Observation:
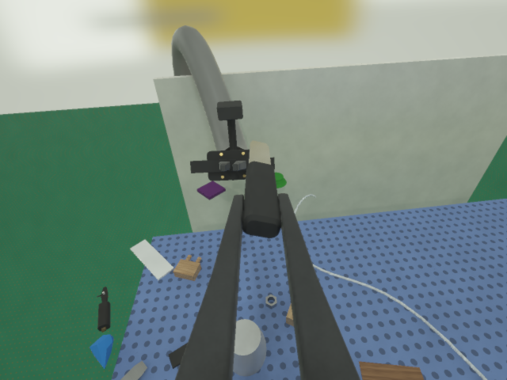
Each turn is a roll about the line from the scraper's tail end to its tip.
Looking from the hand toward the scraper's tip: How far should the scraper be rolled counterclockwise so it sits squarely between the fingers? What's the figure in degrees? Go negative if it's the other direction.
15

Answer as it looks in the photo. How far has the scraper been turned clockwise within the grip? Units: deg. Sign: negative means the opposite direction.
15
